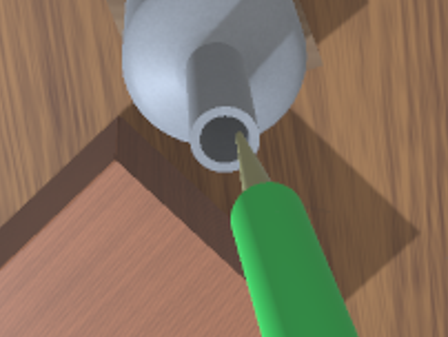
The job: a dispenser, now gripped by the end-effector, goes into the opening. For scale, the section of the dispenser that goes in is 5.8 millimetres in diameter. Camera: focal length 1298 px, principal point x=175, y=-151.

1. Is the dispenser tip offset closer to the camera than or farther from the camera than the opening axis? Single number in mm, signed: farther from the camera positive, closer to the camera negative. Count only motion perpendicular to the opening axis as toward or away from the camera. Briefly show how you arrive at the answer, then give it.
Tip at x=239, y=135, opening at x=224, y=139
Gap along the axis ≈ 5.5 mm
Pushed straight in, it lands at x=237, y=121
Its miss has a component of 15.7 px closer to the camera
Scale that way ≈ 5.8 px/mm
Offset = 15.7 / 5.8 = 2.7 mm
Answer: -2.7
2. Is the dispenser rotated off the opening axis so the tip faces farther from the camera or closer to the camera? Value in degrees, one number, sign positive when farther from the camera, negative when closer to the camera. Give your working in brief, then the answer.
If it were straight, the dispenser would be seen about 23° from end-on
It's seen about 21° from end-on
Its rear end leans 23 - 21 = 2° closer to the camera, so its tip points farther from the camera
Answer: 2
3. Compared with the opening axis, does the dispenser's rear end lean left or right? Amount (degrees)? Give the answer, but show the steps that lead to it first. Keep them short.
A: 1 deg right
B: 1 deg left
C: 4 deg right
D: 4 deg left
Tip at x=239, y=135
50 mm back along its center line: x=290, y=282
If it were straight, that would be at x=265, y=303
The difference has a component of 27.2 px right
At about 8.35 px/mm, that's 27.2 / 8.35 = 3.3 mm
Its rear end leans asin(3.3 / 50) = 4° that way, so its tip points left
Answer: C
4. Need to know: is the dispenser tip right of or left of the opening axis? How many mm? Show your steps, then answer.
Tip at x=239, y=135, opening at x=224, y=139
Gap along the axis ≈ 5.5 mm
Pushed straight in, it lands at x=237, y=121
Its miss has a component of 14.8 px right
Scale that way ≈ 6.17 px/mm
Offset = 14.8 / 6.17 = 2.4 mm
Answer: right, 2.4 mm
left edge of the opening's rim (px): x=199, y=143
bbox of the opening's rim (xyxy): [199, 115, 249, 163]
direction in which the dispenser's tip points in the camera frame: [-0.07, -0.13, 0.99]
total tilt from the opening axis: 4 deg
